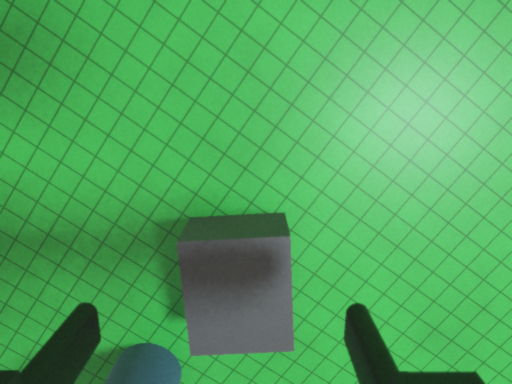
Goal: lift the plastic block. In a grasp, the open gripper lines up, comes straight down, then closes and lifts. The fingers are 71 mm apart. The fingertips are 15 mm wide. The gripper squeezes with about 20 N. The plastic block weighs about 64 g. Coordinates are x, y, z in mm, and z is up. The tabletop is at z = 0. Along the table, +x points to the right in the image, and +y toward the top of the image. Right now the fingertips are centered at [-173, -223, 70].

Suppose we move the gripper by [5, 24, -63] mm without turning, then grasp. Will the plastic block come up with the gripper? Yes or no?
No

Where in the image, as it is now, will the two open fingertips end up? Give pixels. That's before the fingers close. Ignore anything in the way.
[166, 187] and [325, 188]

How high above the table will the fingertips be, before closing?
7 mm

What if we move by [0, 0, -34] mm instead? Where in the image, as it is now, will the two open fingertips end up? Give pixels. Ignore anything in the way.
[137, 268] and [323, 269]
